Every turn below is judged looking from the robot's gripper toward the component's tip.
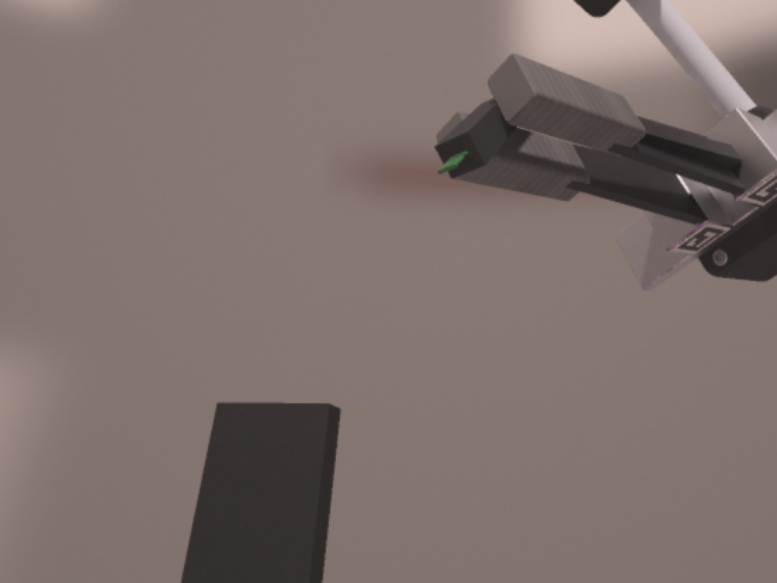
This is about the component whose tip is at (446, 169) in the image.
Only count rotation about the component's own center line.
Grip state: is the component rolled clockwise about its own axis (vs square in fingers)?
no
